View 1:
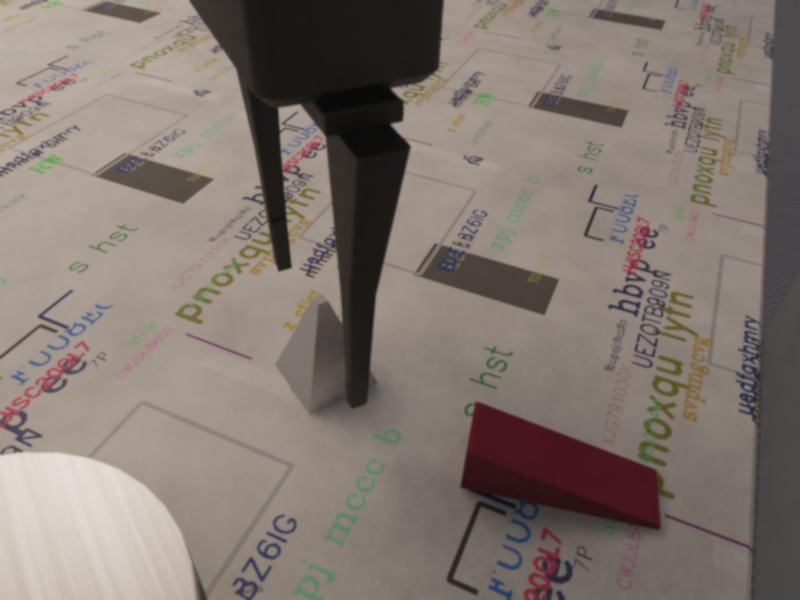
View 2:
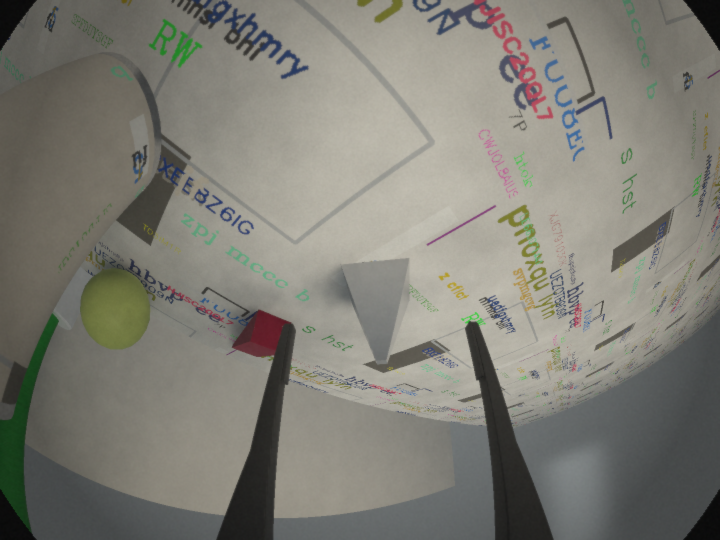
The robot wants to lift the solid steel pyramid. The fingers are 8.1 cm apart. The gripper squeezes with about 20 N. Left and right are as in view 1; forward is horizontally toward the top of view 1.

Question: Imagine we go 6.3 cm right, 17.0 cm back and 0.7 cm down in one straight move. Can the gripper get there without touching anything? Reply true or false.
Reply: false
